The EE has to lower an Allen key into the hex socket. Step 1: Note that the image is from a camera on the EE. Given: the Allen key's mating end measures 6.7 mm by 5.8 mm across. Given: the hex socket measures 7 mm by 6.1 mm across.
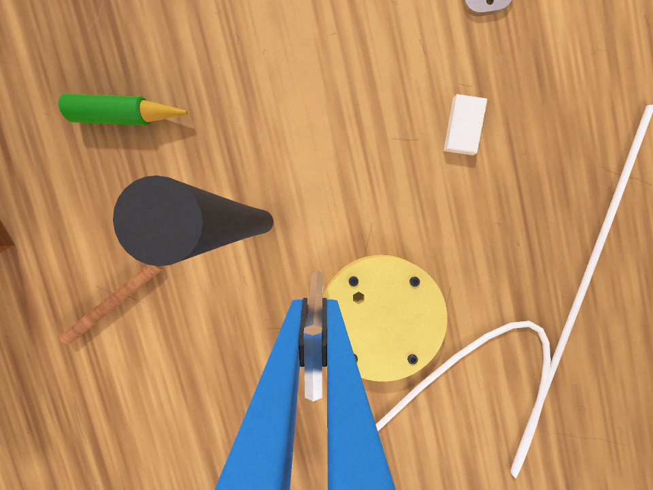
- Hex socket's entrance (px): (358, 297)
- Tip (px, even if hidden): (317, 276)
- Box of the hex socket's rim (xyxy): [353, 292, 364, 303]
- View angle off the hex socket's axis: 14.9 degrees
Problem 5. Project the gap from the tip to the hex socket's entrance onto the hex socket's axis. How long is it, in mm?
Hard to tell from nearly end-on: roughly 5 to 24 mm. A look from the side would help.
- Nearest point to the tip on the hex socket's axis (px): (360, 301)
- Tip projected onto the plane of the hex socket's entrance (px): (318, 273)
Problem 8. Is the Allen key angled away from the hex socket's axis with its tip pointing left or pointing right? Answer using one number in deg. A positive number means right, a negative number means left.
-0.9
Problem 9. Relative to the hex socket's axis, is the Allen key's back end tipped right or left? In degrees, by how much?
Right, 0.9 degrees
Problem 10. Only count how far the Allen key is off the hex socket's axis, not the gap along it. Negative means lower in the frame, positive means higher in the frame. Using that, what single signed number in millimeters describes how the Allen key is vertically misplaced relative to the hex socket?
+13 mm
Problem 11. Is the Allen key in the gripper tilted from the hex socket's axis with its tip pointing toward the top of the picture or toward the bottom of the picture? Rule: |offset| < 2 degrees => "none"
Up
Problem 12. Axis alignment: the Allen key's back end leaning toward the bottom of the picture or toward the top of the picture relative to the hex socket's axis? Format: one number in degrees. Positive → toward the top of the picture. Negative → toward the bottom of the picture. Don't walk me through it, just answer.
-9.8
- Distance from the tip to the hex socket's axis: 26 mm
